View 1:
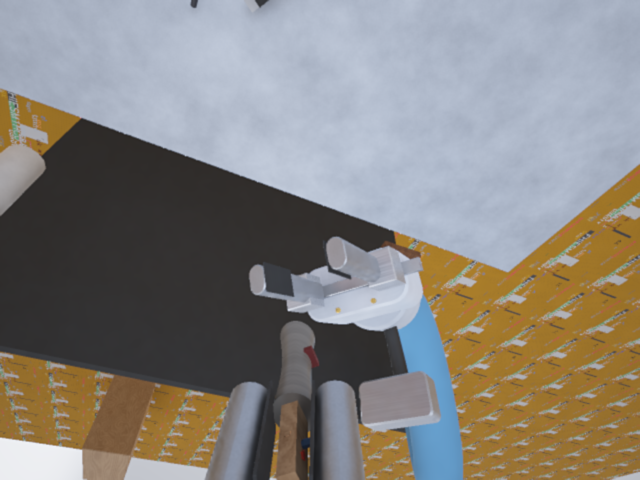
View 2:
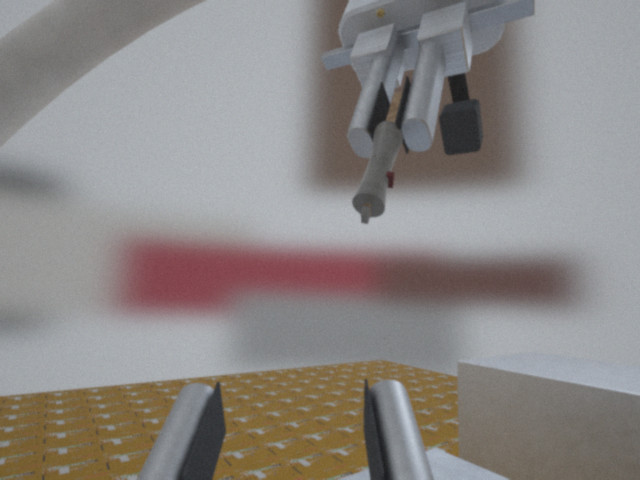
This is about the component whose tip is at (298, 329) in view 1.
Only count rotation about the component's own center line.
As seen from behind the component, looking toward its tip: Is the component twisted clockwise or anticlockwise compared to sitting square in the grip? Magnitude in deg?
anticlockwise, 19°
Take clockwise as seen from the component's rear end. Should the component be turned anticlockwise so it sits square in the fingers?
no
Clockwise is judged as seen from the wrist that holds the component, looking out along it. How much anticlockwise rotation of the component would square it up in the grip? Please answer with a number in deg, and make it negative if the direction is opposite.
-19
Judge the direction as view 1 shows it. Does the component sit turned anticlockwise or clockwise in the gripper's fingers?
anticlockwise
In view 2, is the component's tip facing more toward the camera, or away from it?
toward
